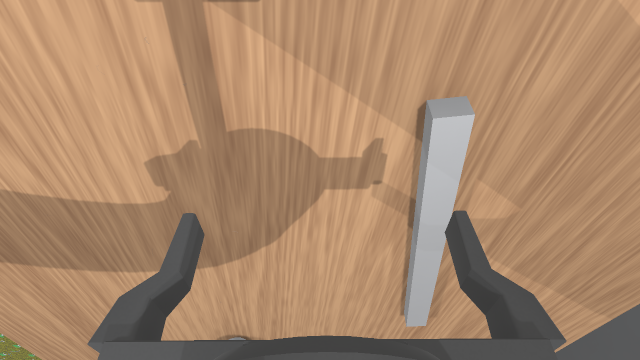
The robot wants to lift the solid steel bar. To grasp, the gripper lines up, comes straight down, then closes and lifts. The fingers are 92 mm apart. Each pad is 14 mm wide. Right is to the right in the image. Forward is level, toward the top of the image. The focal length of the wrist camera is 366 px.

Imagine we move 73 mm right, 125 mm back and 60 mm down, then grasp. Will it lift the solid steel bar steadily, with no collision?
Yes.

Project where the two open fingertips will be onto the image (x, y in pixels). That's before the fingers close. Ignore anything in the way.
(359, 255) and (485, 254)
